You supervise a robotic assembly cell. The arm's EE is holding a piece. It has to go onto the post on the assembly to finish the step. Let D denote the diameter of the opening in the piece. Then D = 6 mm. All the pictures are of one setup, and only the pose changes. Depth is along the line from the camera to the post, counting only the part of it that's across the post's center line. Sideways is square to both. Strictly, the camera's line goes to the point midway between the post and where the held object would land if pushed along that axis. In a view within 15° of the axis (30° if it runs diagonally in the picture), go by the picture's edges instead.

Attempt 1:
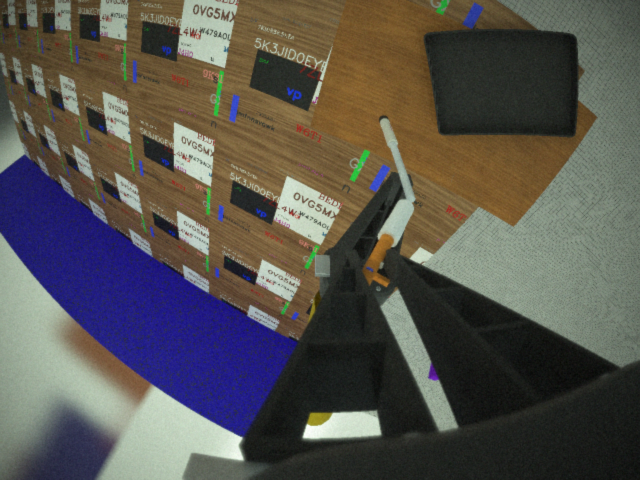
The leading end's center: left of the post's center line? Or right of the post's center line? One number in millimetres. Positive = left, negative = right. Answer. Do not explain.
+4.7

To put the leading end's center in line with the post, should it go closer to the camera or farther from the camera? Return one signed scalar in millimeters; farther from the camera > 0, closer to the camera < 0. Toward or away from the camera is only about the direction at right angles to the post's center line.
0.0
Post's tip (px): (411, 199)
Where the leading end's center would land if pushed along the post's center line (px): (404, 201)

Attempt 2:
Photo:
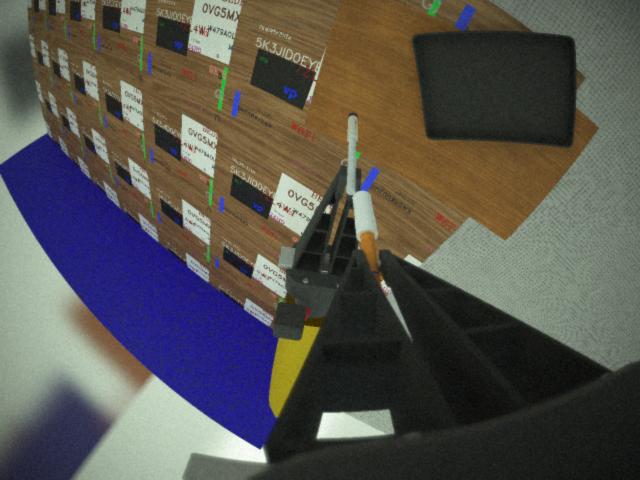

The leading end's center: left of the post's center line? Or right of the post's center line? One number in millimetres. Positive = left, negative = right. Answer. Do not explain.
-6.8

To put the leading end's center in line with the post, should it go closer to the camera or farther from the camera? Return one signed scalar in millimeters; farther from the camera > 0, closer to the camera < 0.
-1.4
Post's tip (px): (350, 191)
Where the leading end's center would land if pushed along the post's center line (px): (361, 193)

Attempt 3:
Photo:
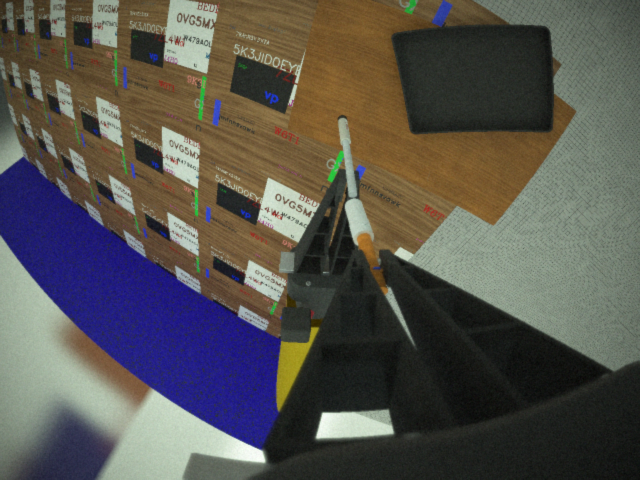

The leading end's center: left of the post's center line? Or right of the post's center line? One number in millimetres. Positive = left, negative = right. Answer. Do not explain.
+0.6

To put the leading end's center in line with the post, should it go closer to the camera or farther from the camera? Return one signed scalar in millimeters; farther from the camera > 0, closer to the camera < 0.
-3.0
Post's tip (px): (352, 194)
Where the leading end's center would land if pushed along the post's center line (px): (352, 197)

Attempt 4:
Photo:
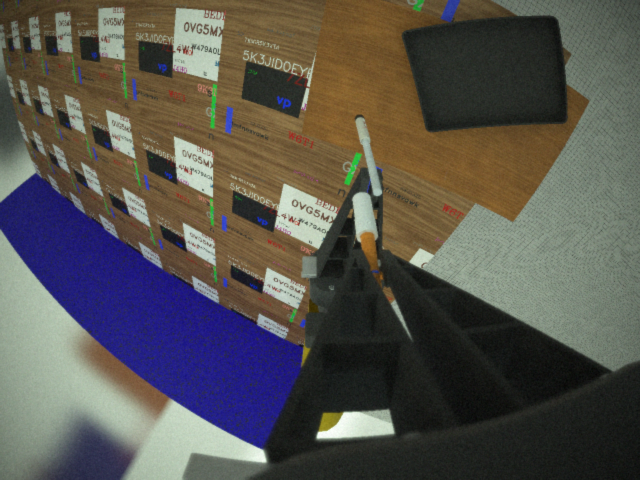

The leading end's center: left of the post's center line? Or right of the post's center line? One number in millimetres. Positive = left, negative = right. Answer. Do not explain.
+10.8

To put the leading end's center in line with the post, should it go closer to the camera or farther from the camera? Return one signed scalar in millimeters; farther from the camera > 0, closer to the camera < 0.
-0.3
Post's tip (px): (377, 192)
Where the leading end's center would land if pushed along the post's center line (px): (361, 196)

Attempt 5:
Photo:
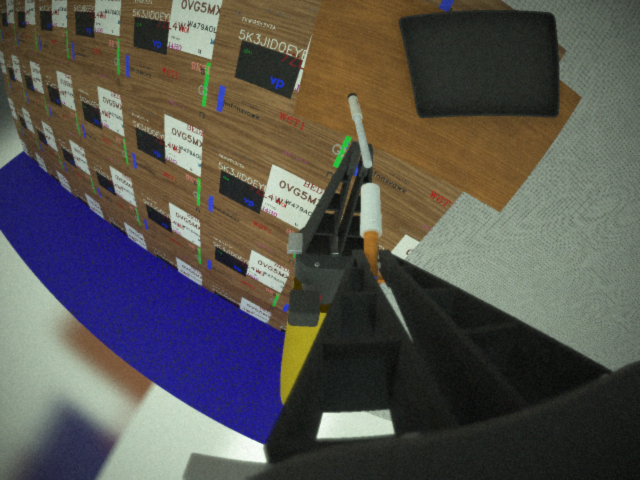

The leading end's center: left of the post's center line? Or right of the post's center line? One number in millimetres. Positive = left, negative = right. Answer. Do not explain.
+1.5

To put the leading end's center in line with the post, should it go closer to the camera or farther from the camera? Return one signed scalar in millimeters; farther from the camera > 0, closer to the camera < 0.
-4.0
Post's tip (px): (367, 164)
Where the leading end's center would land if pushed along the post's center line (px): (366, 169)

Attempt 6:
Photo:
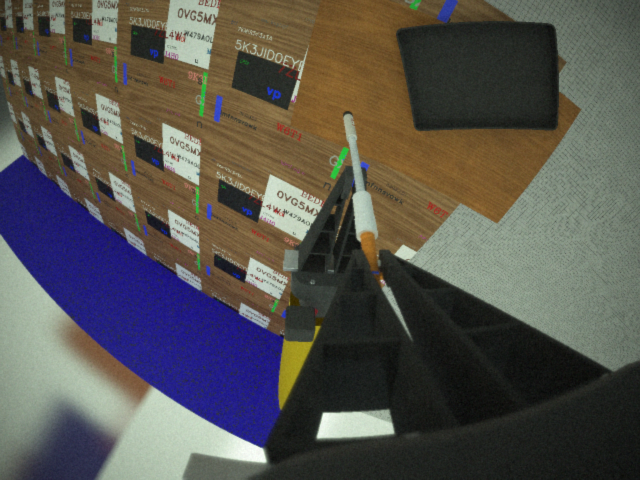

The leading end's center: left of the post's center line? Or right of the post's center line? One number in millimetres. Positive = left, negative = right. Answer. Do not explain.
0.0

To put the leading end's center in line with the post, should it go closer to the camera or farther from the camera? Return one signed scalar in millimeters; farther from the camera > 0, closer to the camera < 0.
0.0
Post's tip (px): (360, 191)
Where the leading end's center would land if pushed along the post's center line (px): (360, 191)
